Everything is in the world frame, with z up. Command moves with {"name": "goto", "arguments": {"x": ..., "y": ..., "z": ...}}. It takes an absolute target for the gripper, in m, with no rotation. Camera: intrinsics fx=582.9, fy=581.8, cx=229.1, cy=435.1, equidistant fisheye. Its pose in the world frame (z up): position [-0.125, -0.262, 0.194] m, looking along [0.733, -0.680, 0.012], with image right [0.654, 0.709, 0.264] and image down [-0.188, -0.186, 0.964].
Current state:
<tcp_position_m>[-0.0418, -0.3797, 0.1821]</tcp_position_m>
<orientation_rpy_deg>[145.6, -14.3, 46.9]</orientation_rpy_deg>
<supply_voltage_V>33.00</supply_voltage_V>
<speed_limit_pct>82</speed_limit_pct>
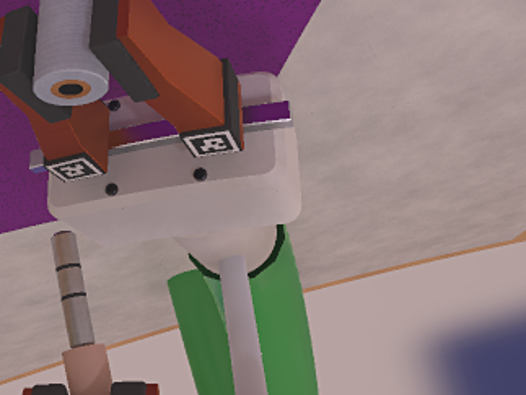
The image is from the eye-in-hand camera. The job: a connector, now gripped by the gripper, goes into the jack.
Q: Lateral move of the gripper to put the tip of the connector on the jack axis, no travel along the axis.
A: {"name": "goto", "arguments": {"x": -0.0406, "y": -0.3786, "z": 0.1824}}
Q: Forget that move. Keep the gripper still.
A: {"name": "goto", "arguments": {"x": -0.0418, "y": -0.3797, "z": 0.1821}}
